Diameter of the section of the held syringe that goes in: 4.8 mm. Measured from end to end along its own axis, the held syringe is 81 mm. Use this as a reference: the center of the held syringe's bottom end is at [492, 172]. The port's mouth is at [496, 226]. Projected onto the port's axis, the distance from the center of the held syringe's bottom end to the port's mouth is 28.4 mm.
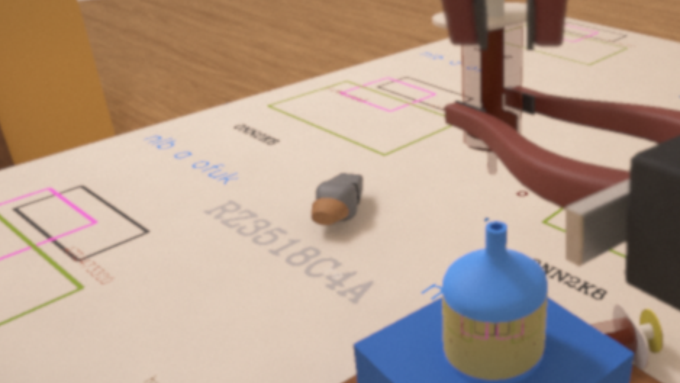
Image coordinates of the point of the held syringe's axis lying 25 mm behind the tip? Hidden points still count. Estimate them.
[492, 116]

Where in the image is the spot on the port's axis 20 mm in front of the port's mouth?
[497, 186]

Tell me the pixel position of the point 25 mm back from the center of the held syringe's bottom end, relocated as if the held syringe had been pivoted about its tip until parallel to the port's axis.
[493, 117]

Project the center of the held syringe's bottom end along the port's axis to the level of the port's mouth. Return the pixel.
[491, 230]

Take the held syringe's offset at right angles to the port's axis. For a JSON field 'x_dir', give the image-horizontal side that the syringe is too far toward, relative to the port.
left

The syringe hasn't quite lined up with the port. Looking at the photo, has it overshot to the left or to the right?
It has overshot to the left.

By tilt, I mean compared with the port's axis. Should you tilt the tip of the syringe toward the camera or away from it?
away

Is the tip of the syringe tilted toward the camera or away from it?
toward

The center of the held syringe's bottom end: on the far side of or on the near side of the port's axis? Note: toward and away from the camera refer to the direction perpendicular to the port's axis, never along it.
near side

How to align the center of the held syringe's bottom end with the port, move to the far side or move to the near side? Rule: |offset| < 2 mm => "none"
far side

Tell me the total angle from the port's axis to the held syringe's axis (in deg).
2
